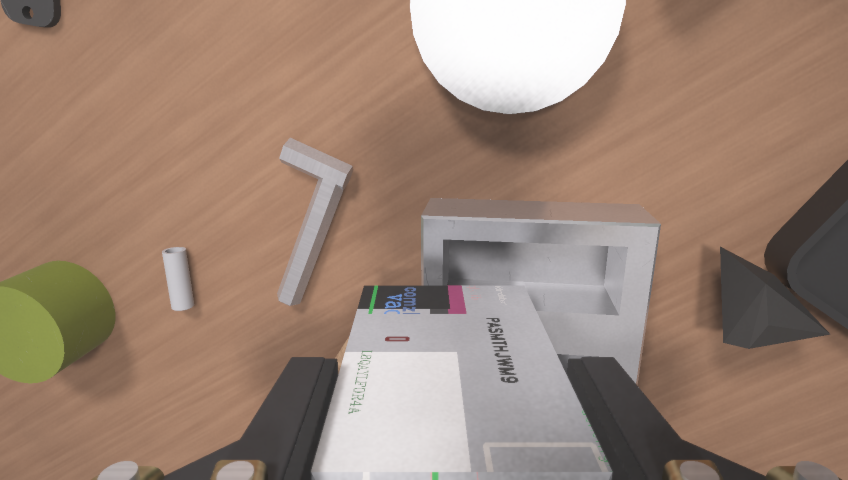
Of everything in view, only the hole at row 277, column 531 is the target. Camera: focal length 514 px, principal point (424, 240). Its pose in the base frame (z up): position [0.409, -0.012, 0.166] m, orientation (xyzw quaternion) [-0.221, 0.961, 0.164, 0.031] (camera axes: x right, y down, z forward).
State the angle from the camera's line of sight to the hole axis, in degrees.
22 deg
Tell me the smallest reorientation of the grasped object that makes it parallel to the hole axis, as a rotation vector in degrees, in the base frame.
[-3, 7, 0]
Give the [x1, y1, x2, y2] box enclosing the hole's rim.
[442, 239, 628, 315]
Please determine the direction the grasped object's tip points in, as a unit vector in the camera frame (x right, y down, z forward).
[0.00, -0.31, 0.95]
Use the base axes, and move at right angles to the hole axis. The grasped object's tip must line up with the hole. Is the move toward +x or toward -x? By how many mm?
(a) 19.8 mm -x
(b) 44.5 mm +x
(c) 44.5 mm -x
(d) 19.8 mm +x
a
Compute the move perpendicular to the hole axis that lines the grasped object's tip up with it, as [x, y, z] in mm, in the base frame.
[-19.8, -15.8, 0.0]
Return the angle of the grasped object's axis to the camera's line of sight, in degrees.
25 deg
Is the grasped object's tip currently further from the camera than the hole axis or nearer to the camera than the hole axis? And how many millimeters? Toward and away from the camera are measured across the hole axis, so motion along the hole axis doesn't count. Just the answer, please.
further, 6.0 mm
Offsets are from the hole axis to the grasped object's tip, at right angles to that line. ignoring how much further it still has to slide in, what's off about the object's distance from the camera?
it's too far
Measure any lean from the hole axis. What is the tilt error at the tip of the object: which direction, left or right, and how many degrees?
Left, 8°
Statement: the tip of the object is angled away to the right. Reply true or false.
false
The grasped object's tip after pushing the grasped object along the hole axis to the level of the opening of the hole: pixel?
(446, 292)
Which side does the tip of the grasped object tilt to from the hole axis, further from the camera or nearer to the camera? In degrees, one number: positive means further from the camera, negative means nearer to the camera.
0
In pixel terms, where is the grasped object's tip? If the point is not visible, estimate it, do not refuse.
(443, 306)
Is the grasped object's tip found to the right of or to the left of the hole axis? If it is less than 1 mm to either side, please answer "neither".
left
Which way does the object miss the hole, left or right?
left
